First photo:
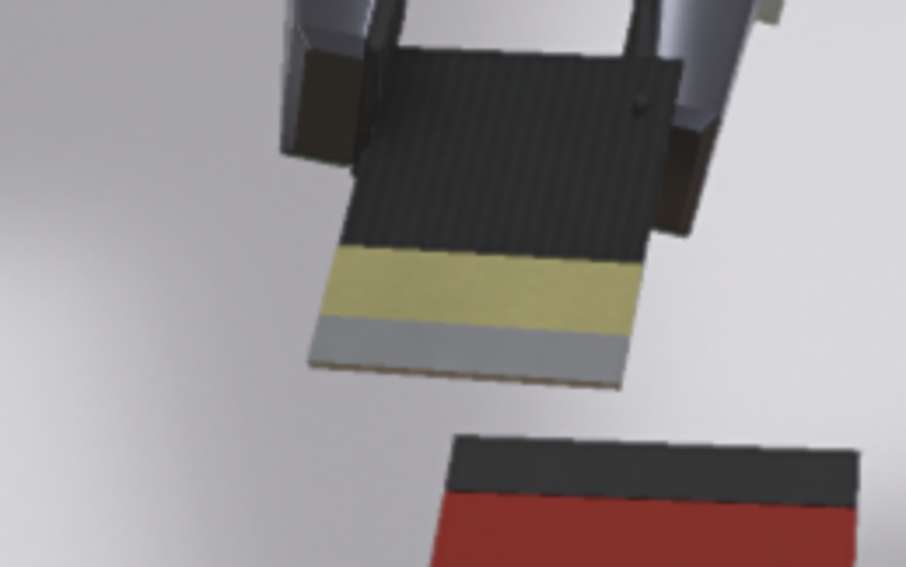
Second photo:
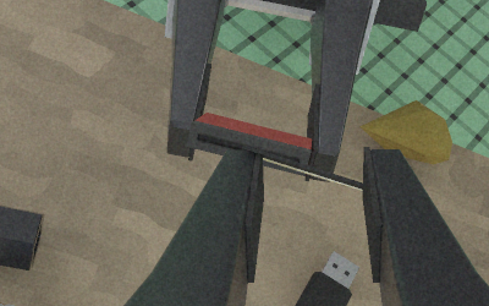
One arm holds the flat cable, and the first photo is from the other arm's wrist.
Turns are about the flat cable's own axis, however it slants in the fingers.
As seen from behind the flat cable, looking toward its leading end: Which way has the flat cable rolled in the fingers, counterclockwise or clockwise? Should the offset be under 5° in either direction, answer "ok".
clockwise

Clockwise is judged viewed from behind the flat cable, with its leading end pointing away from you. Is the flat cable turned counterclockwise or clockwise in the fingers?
clockwise

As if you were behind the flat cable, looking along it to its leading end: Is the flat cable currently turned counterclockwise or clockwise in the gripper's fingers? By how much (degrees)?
clockwise, 18°
